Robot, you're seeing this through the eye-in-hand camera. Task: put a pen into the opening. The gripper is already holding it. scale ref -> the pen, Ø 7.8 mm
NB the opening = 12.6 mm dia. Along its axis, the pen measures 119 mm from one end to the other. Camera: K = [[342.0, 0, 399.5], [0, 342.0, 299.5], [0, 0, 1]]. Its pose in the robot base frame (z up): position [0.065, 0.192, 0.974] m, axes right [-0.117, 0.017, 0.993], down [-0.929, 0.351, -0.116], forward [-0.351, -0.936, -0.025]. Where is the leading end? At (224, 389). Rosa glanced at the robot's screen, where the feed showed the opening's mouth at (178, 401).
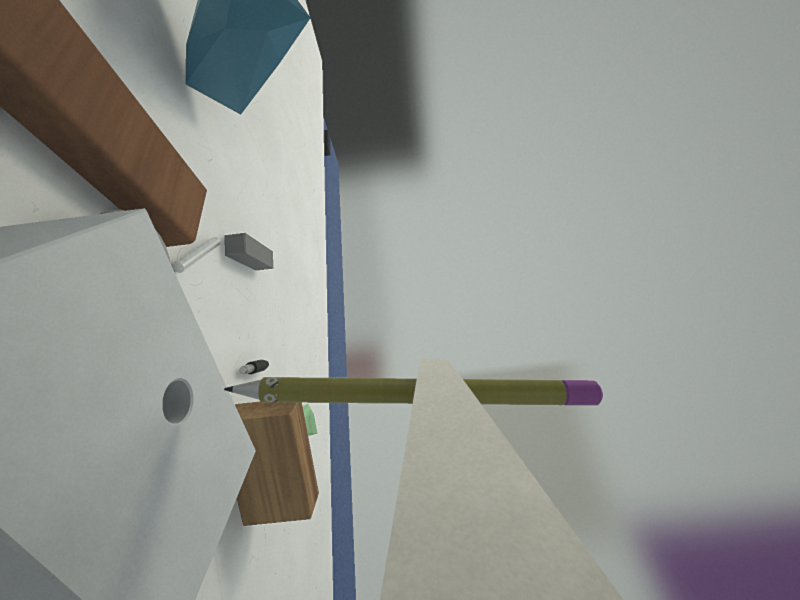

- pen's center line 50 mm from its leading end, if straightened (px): (381, 371)
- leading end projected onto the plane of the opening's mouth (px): (190, 392)
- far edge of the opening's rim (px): (192, 399)
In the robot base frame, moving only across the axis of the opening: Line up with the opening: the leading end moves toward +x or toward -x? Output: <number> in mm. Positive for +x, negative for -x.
1.1
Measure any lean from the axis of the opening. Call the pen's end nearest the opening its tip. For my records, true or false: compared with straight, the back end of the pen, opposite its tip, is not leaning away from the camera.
False
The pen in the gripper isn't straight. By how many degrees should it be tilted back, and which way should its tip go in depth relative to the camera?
3.3°, tip away from the camera
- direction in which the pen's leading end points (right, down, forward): [-1.00, -0.01, -0.01]
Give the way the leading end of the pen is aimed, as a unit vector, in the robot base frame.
[0.13, -0.02, -0.99]
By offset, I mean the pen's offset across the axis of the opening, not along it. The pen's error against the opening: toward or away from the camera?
Away
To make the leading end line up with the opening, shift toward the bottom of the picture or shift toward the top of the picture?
down
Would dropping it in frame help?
Yes
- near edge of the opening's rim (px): (163, 403)
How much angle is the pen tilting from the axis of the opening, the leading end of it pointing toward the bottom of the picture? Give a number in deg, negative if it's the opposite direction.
-6.8
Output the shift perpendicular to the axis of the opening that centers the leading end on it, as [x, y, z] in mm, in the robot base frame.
[1.1, 5.8, 0.0]
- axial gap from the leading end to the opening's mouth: 10.9 mm
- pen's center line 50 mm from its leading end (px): (382, 390)
